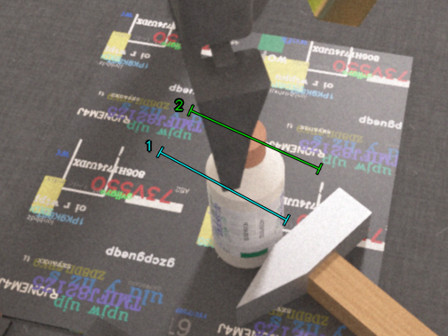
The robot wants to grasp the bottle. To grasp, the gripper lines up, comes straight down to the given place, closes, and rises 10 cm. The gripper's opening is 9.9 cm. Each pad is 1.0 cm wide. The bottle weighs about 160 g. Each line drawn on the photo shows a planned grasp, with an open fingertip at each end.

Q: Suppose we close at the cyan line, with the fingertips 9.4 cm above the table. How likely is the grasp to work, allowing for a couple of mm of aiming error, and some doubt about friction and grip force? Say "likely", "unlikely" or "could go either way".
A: unlikely
